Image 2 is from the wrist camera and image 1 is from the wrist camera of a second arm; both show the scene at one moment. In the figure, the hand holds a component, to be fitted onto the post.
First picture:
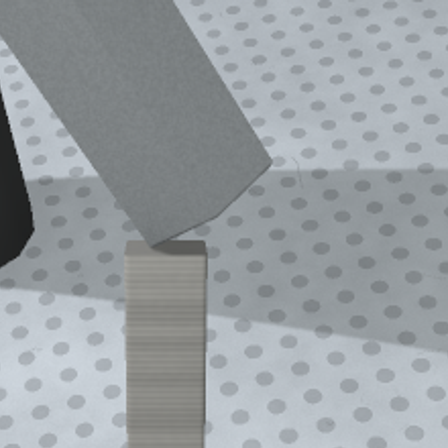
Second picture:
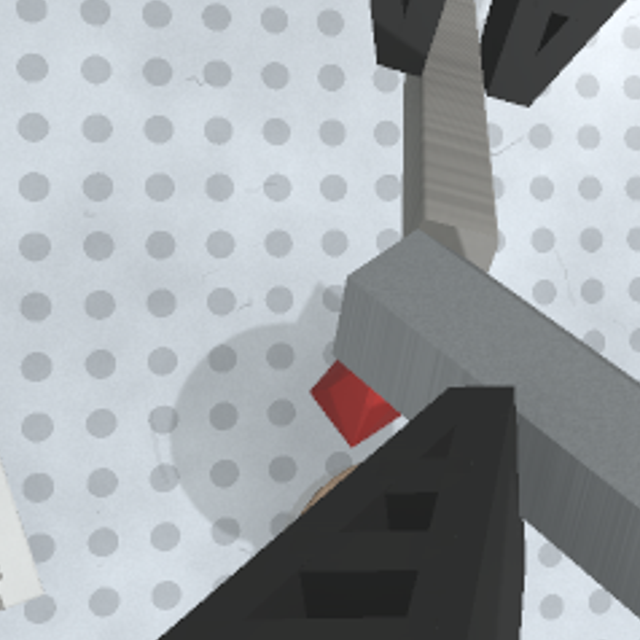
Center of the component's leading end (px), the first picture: [207, 197]
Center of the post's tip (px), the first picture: [165, 247]
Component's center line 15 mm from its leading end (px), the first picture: [96, 31]
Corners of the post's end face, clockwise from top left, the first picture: [126, 240], [205, 240], [207, 255], [124, 255]
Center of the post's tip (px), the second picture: [450, 262]
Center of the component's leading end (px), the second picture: [399, 304]
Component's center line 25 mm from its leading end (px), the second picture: [614, 472]
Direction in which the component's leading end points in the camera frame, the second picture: [-0.68, -0.42, 0.60]
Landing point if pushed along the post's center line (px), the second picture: [400, 281]
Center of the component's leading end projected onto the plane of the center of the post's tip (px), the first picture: [206, 241]
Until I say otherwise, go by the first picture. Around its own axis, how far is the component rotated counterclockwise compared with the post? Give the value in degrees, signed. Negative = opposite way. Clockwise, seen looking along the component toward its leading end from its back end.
4
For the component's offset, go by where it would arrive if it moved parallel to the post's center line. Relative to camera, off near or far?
Far
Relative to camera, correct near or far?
Near
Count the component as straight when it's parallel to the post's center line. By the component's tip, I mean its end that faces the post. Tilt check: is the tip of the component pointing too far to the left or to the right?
right
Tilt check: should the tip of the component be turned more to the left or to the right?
left
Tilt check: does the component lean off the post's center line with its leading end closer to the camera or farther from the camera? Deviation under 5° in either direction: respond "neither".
Farther
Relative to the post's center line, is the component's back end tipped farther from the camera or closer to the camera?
Closer
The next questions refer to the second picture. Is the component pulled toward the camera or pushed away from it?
pushed
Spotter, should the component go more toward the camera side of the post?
Yes
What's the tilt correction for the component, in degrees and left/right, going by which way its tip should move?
35° right
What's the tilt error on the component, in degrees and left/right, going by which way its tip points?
35° left
